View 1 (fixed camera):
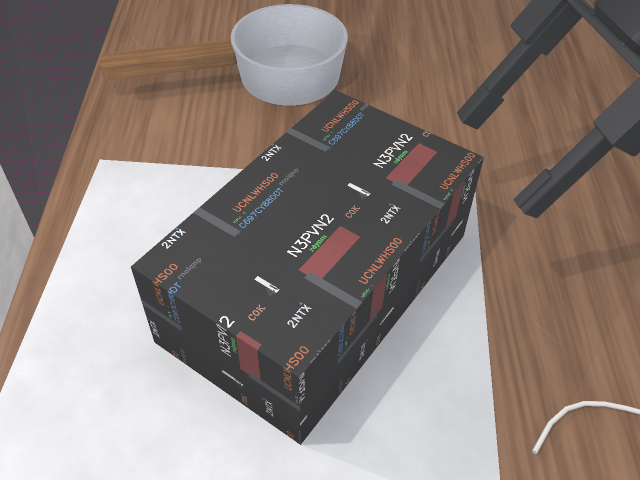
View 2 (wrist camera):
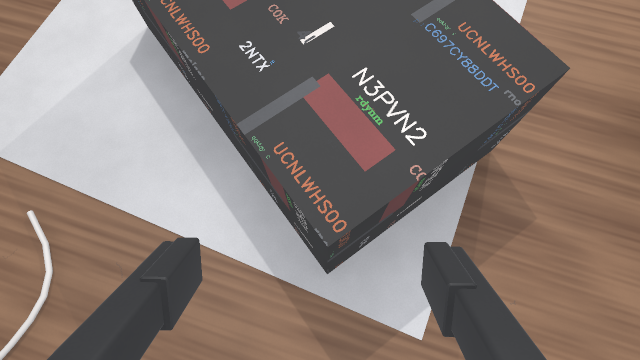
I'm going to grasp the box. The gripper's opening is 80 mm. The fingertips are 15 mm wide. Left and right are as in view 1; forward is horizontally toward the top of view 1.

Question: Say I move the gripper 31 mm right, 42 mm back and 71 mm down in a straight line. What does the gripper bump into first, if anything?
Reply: Nothing
